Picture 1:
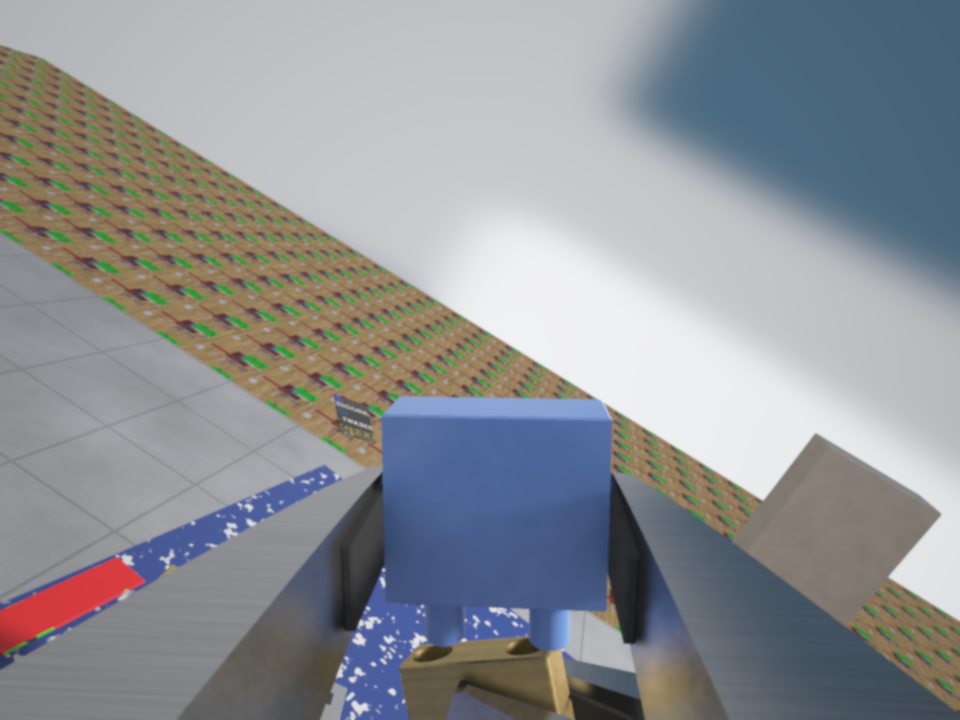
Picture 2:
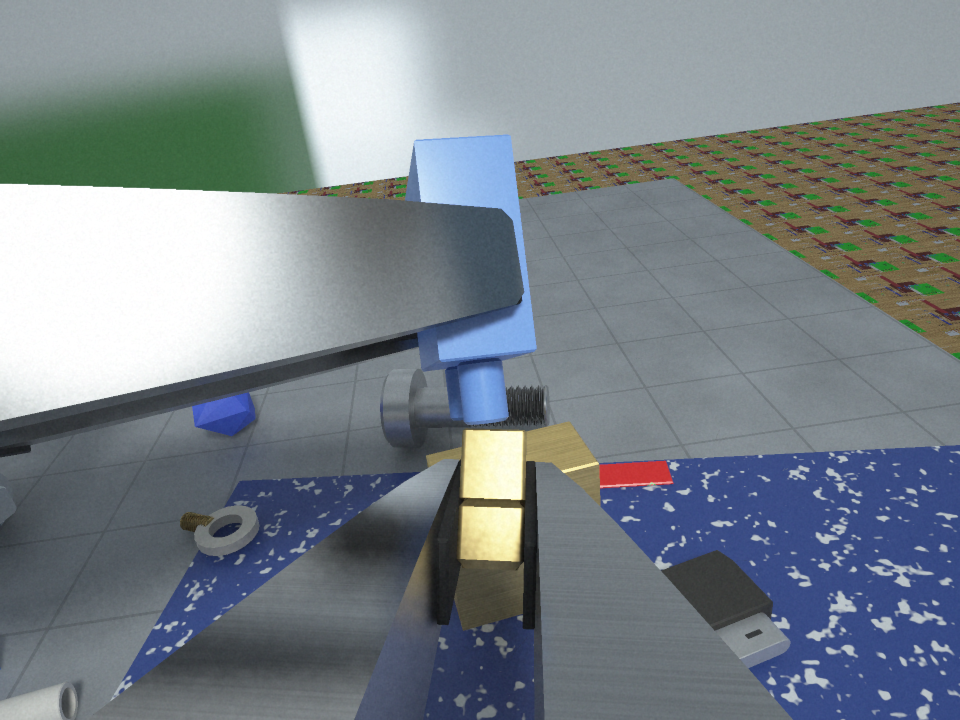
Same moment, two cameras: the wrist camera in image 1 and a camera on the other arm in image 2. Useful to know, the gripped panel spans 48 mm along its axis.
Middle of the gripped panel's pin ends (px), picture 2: (477, 420)
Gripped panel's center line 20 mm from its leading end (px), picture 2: (465, 318)
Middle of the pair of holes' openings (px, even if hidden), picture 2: (497, 442)
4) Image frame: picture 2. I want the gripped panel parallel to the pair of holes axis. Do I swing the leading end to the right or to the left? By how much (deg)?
9° left
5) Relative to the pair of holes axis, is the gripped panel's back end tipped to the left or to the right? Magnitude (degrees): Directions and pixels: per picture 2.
9° left
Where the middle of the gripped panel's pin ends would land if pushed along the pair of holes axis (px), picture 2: (476, 437)
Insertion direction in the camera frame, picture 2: [-0.04, 0.96, -0.27]
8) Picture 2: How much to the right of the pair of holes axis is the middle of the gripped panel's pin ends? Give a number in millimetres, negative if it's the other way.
-4
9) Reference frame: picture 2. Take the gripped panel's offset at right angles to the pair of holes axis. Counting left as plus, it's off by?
4 mm
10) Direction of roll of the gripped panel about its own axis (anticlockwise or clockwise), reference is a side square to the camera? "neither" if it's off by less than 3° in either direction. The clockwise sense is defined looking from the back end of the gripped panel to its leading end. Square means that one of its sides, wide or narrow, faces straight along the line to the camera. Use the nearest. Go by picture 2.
Anticlockwise
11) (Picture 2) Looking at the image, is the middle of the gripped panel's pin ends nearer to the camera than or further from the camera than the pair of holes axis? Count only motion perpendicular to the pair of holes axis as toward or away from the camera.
Nearer
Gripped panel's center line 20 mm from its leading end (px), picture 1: (497, 546)
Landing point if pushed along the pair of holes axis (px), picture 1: (499, 655)
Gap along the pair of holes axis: 3 mm
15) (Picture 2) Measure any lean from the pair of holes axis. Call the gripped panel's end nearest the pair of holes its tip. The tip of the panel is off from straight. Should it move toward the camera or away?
toward
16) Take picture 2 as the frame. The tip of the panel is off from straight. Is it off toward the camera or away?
away
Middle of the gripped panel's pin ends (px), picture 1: (496, 639)
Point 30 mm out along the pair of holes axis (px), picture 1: (451, 508)
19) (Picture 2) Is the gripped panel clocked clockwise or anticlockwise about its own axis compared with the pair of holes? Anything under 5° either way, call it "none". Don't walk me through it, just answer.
Anticlockwise
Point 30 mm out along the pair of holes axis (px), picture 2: (502, 302)
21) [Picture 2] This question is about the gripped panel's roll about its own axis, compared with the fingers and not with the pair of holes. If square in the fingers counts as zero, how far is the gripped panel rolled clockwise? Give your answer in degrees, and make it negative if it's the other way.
0
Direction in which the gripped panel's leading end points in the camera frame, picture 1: [0.00, 0.99, 0.15]
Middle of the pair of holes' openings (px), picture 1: (478, 649)
